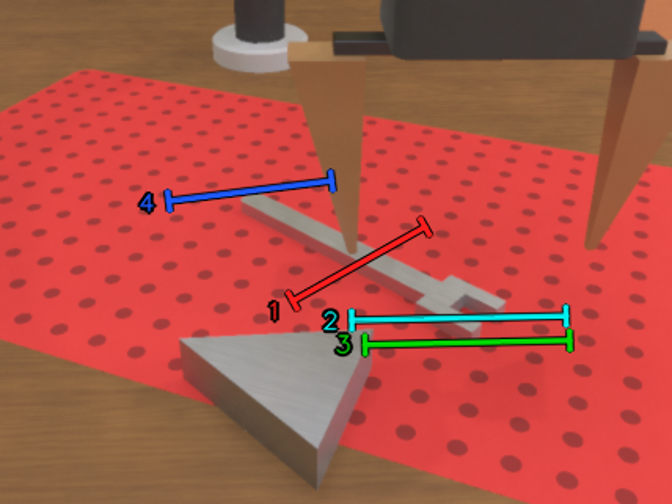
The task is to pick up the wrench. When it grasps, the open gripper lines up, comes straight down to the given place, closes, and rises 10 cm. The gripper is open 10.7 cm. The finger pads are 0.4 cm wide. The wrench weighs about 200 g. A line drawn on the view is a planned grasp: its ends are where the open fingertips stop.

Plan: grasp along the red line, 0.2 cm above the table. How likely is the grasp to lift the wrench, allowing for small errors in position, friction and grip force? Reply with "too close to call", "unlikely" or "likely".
likely
